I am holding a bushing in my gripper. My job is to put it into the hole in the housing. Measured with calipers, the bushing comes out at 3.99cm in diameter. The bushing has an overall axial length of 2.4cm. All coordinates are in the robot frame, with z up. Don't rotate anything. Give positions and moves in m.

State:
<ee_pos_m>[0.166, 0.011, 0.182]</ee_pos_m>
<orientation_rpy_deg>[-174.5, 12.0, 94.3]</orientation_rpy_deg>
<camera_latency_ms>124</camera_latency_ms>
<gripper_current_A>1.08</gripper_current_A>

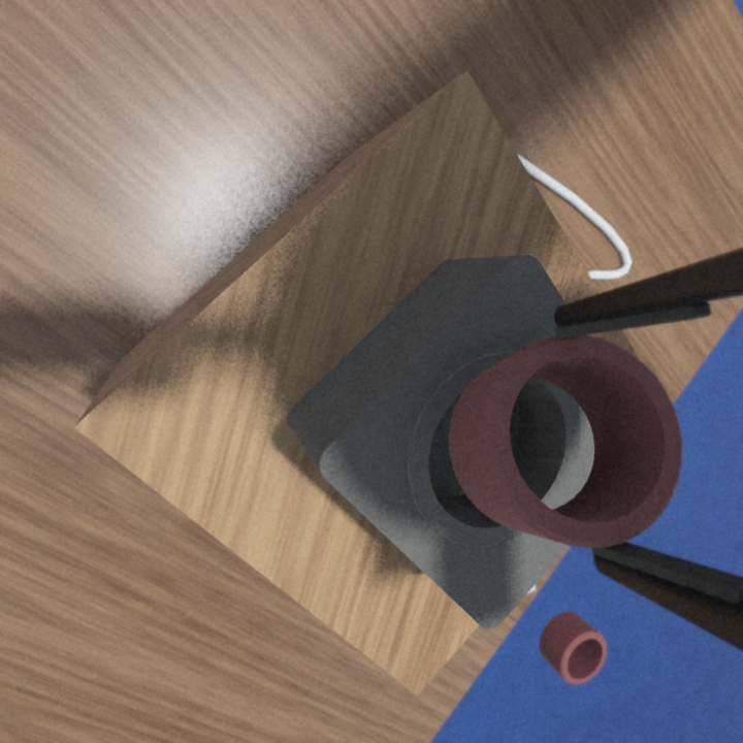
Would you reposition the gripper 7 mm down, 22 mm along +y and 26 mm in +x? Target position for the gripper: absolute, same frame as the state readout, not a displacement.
[0.192, 0.033, 0.175]
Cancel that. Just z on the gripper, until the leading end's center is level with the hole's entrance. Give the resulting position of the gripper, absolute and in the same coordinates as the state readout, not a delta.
[0.166, 0.011, 0.172]
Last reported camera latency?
124 ms
